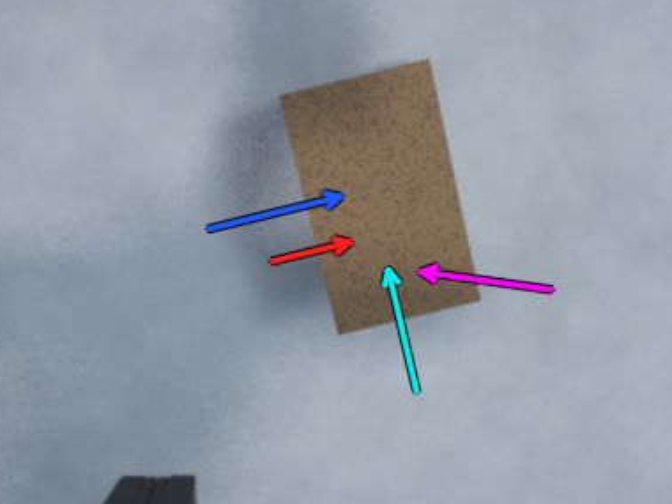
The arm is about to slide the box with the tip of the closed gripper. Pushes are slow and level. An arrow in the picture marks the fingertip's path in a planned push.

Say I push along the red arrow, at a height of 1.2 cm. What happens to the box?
It slides, and turns counterclockwise by about 30° (seen from above).
